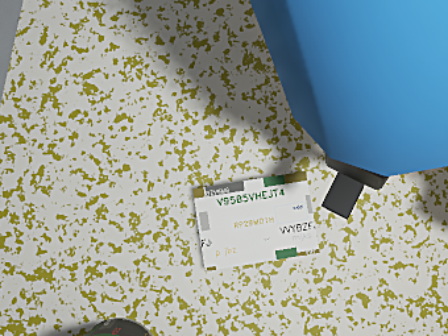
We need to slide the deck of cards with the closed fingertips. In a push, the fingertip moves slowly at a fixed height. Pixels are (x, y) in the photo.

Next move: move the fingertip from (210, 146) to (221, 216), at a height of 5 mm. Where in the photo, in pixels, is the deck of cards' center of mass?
(255, 220)

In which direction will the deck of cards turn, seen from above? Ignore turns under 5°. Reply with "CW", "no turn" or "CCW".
CCW
